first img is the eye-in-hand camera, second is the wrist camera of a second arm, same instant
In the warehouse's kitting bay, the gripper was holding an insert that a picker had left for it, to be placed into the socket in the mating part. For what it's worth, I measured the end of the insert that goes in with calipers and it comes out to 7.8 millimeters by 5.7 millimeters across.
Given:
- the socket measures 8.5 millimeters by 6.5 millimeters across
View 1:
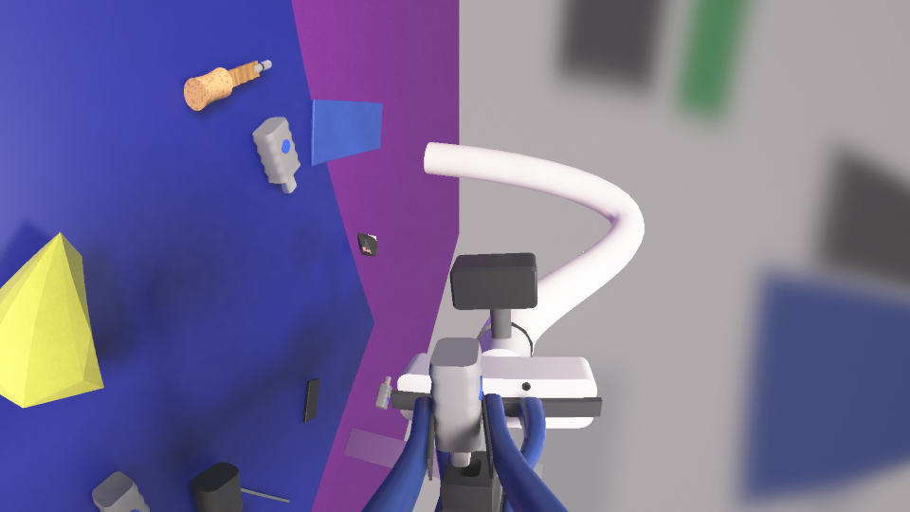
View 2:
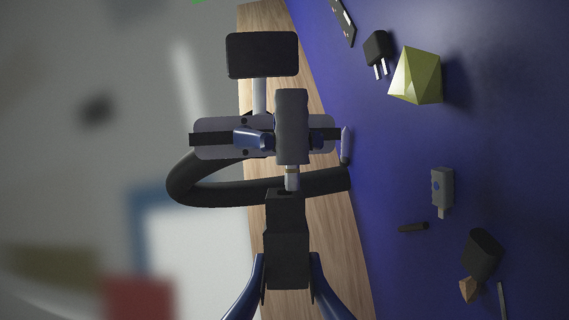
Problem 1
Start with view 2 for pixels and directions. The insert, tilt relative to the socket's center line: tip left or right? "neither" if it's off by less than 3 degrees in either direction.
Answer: neither
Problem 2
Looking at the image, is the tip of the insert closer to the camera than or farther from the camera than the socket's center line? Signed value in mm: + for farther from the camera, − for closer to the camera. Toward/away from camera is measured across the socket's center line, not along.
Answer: -2
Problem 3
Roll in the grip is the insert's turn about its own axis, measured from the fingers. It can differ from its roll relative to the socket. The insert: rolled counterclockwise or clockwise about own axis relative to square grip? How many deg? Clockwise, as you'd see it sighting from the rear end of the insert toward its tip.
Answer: clockwise, 7 degrees
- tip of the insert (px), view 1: [461, 459]
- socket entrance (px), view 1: [470, 467]
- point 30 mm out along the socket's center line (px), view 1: [467, 388]
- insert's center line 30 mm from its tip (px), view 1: [457, 379]
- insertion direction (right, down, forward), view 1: [0.04, 0.98, 0.22]
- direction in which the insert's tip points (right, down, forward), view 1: [0.04, 0.98, 0.22]
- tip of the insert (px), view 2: [292, 188]
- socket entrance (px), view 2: [285, 192]
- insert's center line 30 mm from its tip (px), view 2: [290, 114]
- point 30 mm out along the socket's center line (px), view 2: [282, 119]
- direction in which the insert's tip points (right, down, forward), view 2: [0.03, 0.99, 0.13]
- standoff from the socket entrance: 2 mm
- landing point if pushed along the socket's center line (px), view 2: [292, 193]
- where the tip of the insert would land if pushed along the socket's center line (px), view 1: [461, 463]
